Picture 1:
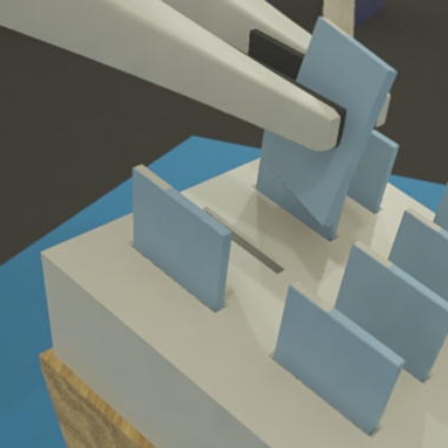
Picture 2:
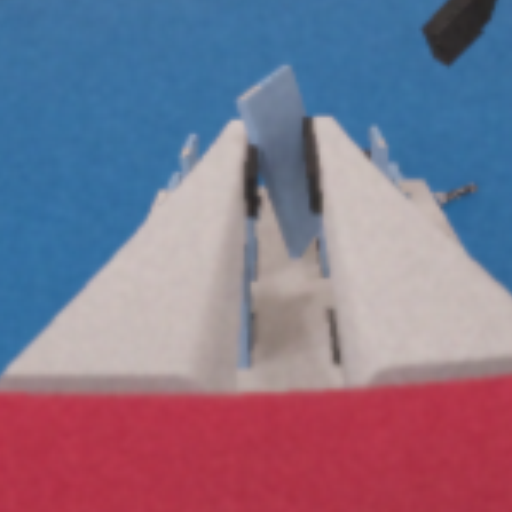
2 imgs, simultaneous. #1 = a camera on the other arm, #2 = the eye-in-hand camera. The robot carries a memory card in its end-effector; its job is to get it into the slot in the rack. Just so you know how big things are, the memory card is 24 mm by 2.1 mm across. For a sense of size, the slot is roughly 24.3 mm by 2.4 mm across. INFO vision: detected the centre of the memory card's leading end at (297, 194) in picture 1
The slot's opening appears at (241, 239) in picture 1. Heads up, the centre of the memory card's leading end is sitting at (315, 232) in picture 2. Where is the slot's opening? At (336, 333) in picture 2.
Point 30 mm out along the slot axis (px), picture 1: (257, 121)
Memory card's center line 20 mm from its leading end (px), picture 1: (332, 103)
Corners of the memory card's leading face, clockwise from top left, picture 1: (266, 163), (274, 164), (330, 227), (322, 226)
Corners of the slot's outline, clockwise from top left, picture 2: (327, 306), (338, 306), (348, 363), (334, 364)
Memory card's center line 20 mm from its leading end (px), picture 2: (284, 139)
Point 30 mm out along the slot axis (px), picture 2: (332, 187)
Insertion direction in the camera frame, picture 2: [0.04, 0.98, 0.20]
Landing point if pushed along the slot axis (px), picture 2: (317, 311)
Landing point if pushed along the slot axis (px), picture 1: (284, 257)
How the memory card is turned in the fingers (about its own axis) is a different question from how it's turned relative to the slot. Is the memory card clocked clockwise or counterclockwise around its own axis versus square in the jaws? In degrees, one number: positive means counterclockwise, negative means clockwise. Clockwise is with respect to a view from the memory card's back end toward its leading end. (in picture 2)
-21
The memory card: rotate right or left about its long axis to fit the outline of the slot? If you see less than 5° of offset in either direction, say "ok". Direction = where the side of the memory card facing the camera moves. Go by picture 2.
Right
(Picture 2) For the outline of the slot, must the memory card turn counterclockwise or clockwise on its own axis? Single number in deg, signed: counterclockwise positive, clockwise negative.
21
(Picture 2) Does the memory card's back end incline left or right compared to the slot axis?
Left
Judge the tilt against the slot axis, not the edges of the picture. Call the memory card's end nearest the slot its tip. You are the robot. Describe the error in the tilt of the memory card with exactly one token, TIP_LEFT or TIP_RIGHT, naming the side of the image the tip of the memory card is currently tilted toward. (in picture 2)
TIP_RIGHT
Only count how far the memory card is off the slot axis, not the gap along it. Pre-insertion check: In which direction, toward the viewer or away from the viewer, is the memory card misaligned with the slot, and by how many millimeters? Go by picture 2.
Away from the viewer, 10 mm
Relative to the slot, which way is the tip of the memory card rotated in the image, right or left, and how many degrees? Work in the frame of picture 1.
Left, 9 degrees
